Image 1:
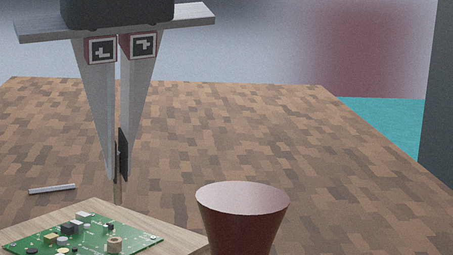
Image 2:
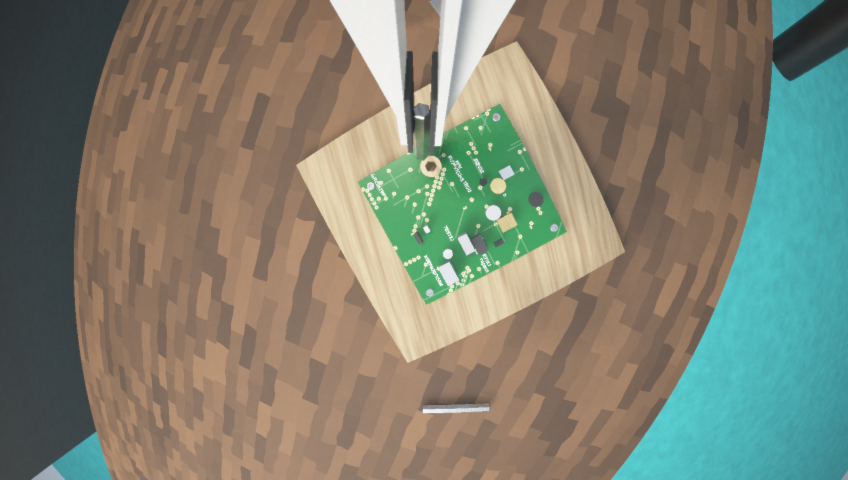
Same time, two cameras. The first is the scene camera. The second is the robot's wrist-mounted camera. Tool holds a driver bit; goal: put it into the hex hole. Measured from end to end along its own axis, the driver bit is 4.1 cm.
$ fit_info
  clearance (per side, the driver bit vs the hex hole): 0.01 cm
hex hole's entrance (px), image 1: [114, 239]
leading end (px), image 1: [118, 203]
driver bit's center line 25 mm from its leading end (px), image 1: [117, 172]
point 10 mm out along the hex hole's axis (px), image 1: [114, 226]
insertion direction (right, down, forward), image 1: [-0.05, 0.97, 0.25]
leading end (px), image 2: [421, 154]
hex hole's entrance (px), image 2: [430, 166]
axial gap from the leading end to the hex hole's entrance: 28 mm
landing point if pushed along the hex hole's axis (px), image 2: [427, 160]
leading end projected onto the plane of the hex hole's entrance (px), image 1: [117, 241]
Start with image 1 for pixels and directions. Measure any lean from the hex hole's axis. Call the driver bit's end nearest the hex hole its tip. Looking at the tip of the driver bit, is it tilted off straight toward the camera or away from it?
Away
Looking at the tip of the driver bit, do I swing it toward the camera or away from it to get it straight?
Toward
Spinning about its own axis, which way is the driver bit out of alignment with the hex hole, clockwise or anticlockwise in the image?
It's out clockwise.
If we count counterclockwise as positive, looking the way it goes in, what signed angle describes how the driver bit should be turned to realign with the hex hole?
13.5°
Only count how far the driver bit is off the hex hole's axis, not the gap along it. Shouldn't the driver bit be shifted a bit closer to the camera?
No
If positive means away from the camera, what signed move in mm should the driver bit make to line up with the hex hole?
+2 mm
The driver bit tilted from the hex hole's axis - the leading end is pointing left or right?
right
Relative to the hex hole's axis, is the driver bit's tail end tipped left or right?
left
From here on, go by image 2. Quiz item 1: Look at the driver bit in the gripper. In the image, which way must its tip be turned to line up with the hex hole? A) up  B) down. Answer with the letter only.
A
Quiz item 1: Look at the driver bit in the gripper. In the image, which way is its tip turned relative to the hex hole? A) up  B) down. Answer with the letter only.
B
